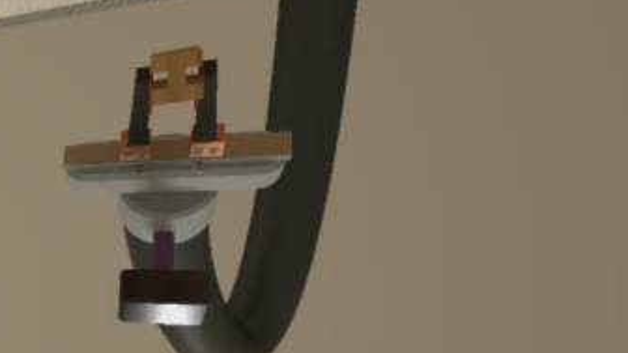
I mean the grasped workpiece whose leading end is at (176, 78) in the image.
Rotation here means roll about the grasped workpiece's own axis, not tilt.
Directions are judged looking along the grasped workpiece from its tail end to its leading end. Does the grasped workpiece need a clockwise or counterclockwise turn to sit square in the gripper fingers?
counterclockwise
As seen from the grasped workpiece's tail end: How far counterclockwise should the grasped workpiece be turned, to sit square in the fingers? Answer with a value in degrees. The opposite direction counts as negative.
4
